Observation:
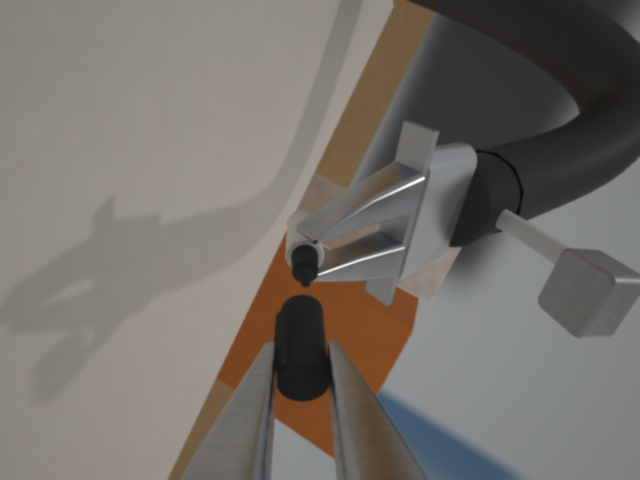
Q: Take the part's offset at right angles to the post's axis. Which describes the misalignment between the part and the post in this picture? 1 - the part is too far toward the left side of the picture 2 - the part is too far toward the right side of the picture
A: 1

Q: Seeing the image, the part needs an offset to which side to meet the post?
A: The right

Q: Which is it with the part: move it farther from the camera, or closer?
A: Move it farther from the camera, 1 mm.

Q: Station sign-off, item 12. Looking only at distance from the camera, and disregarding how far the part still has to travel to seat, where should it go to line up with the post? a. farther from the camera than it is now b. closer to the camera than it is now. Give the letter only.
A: a

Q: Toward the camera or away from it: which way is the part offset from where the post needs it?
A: Toward
